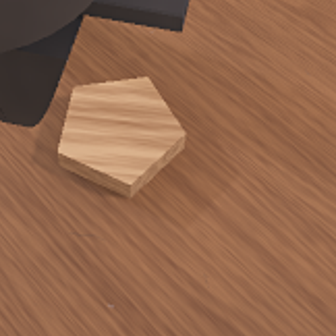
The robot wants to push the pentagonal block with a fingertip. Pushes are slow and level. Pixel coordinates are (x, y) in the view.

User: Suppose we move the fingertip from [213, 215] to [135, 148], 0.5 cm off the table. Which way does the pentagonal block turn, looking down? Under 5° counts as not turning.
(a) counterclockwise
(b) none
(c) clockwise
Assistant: b
